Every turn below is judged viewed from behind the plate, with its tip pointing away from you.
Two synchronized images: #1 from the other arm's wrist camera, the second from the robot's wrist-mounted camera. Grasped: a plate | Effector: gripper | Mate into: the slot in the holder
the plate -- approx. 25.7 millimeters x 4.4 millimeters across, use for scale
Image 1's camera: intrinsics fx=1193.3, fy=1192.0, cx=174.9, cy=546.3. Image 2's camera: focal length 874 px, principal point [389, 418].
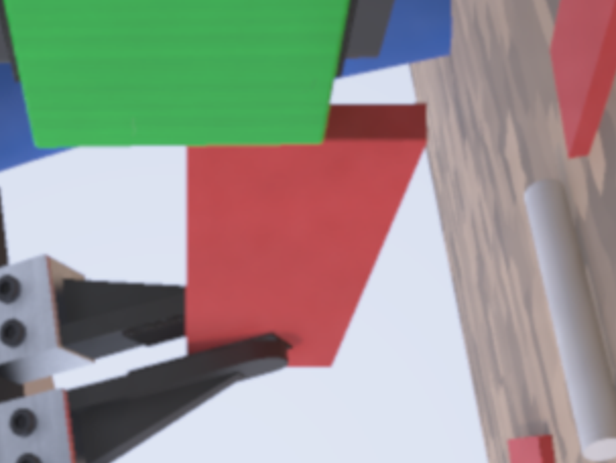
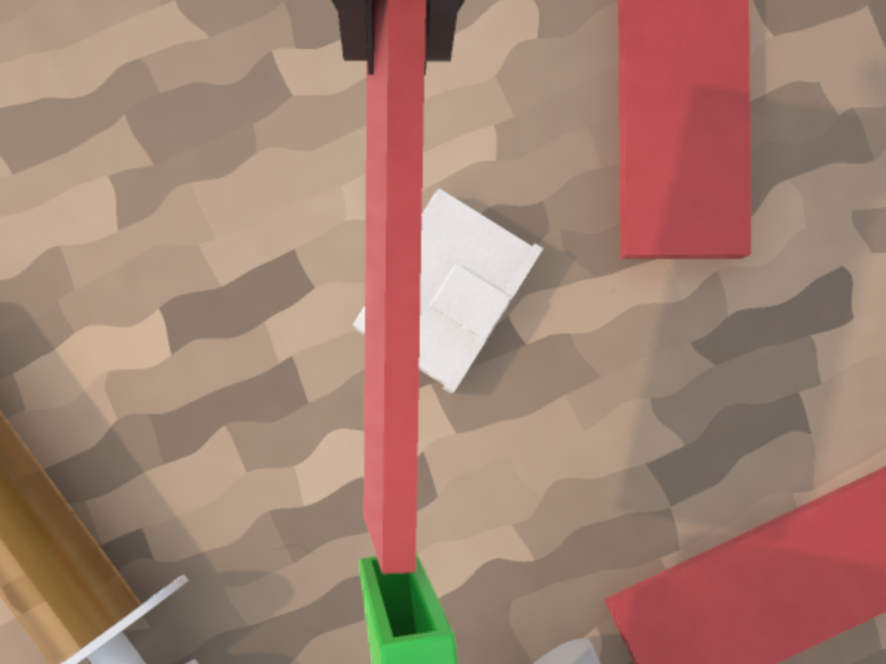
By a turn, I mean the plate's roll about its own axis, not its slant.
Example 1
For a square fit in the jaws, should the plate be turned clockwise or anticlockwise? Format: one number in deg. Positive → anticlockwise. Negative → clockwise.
-7
